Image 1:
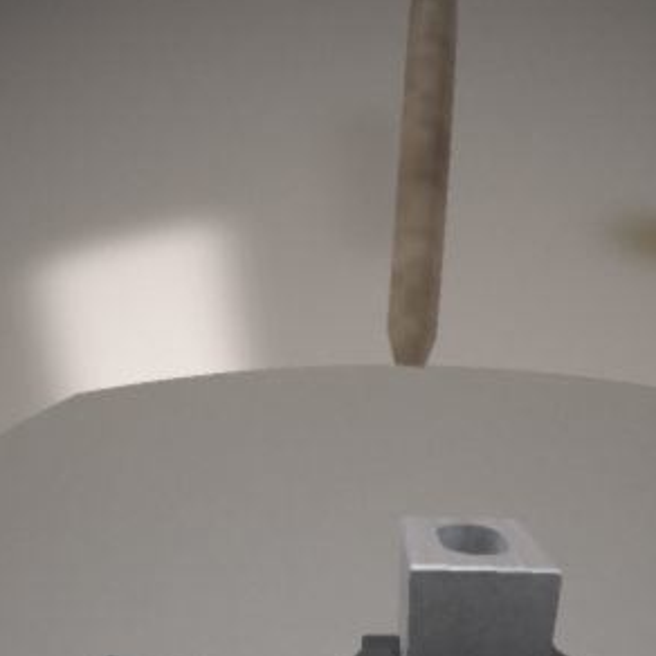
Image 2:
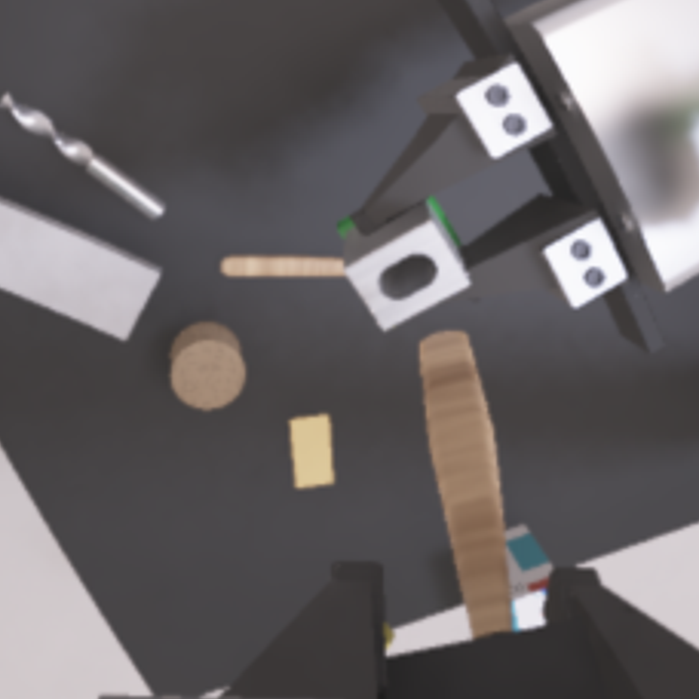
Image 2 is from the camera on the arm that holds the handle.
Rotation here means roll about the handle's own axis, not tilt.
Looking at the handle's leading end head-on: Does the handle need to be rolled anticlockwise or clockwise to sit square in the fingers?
Anticlockwise
